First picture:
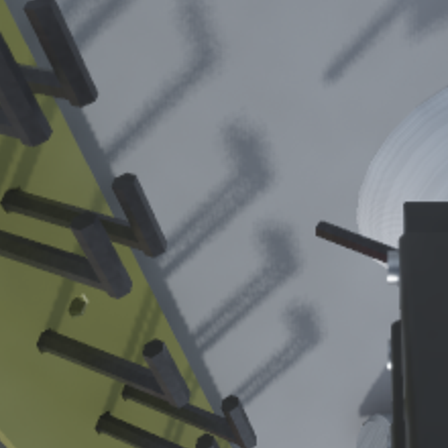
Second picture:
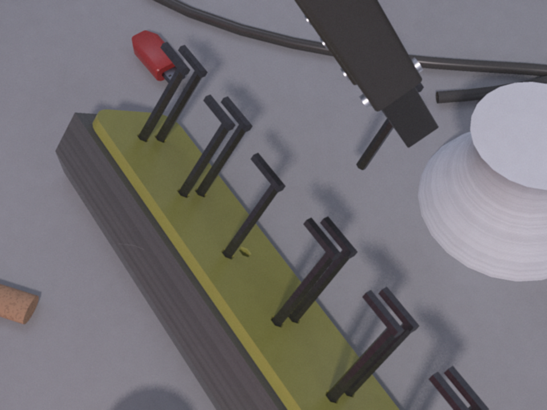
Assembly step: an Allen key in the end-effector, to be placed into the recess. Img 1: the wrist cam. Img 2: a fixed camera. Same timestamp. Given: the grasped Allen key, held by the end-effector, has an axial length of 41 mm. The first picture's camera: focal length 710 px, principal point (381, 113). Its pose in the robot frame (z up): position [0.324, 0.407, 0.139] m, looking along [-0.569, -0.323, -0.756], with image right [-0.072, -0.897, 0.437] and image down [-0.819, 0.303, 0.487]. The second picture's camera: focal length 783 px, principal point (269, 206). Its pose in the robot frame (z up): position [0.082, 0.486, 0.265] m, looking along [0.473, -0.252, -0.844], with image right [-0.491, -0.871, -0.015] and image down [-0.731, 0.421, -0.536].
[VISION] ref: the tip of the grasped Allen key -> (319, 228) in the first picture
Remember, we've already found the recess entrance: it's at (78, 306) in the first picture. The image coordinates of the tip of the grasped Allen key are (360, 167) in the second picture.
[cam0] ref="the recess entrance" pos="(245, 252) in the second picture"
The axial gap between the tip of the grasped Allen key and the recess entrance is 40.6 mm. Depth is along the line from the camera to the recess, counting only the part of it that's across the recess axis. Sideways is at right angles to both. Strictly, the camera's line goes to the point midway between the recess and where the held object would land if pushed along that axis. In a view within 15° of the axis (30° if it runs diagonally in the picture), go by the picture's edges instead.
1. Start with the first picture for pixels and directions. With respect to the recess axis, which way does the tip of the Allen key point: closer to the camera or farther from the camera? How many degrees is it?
4° farther
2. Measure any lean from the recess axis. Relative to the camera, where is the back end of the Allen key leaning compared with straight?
Toward the camera
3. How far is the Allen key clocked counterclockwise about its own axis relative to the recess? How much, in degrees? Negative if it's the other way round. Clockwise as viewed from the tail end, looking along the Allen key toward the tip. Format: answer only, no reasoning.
-18
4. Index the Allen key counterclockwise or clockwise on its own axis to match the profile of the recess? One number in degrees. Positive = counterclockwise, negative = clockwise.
18
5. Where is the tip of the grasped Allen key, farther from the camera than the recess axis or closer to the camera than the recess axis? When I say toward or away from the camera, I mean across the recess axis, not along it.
farther
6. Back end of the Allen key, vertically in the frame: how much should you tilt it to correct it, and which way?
6°, up
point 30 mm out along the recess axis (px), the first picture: (189, 346)
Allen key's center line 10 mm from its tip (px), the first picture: (356, 242)
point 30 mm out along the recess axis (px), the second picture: (288, 192)
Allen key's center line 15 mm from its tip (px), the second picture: (380, 137)
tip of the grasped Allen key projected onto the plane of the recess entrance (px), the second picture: (302, 242)
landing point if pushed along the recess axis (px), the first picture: (176, 192)
